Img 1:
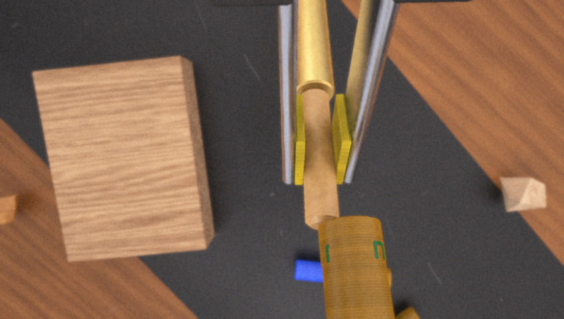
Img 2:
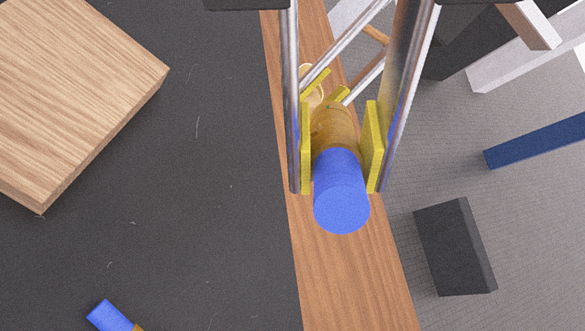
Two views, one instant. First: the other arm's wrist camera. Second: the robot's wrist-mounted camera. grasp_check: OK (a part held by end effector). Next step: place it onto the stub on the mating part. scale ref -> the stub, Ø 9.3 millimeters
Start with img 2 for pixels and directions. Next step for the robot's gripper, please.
Tilt the part's tail end 4.7° up in the image, pivoting on its leading end. Shift the part 7.0 mm left and 2.0 mm up in the image. Then slide it straight on.
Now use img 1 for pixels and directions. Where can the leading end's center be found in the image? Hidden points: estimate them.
(348, 224)
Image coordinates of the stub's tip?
(322, 226)
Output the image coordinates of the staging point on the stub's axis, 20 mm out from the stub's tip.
(327, 304)
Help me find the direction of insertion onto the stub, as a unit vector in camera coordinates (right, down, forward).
[-0.01, -0.87, 0.49]
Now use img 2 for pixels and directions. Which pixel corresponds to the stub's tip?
(312, 115)
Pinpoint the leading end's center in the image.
(330, 121)
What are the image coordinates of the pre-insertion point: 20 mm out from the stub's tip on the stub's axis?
(314, 128)
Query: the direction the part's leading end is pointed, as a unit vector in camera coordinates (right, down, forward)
[0.05, -0.43, 0.90]
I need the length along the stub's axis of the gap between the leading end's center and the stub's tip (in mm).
0.8 mm
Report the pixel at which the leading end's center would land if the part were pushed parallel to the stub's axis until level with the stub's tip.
(330, 120)
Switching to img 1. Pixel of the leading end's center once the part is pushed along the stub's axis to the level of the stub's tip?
(348, 221)
